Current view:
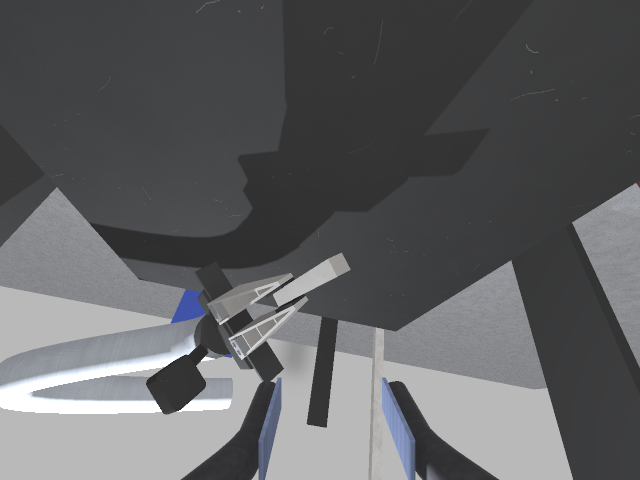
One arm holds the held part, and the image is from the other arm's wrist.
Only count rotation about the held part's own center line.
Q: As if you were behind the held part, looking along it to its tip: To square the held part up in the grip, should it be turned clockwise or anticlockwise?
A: clockwise

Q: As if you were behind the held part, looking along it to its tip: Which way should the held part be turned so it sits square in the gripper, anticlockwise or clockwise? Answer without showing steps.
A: clockwise

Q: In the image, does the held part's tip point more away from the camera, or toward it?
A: toward
